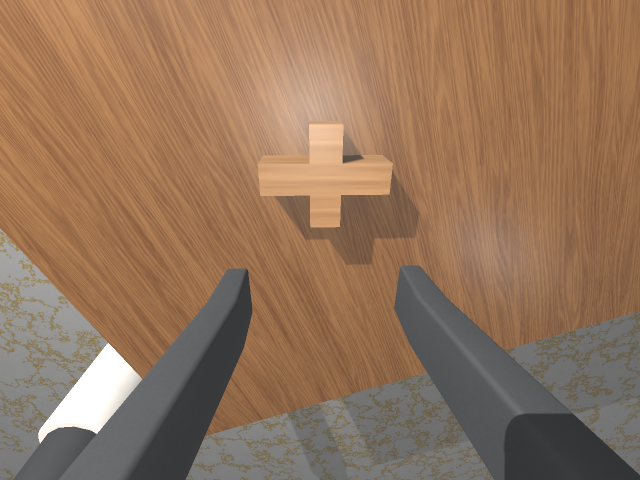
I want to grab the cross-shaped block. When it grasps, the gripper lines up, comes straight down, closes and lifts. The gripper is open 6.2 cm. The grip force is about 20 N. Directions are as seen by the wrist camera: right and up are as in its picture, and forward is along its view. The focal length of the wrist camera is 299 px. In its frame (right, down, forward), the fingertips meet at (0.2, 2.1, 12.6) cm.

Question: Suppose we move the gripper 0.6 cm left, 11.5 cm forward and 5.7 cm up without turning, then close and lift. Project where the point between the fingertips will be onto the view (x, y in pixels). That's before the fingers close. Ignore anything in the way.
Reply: (314, 195)

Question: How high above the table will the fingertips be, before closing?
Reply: 1.9 cm

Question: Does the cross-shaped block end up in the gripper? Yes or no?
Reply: No

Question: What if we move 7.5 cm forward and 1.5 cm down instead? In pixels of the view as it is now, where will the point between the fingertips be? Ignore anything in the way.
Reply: (322, 293)

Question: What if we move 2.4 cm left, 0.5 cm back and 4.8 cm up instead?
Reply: (264, 175)

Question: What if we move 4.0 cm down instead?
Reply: (324, 384)

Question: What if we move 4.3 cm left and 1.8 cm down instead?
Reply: (223, 332)

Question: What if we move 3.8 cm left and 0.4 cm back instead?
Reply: (231, 292)

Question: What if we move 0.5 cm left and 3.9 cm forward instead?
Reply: (313, 278)

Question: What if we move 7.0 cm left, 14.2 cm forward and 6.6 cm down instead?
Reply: (243, 337)

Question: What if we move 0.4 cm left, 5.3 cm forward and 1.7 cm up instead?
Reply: (317, 247)
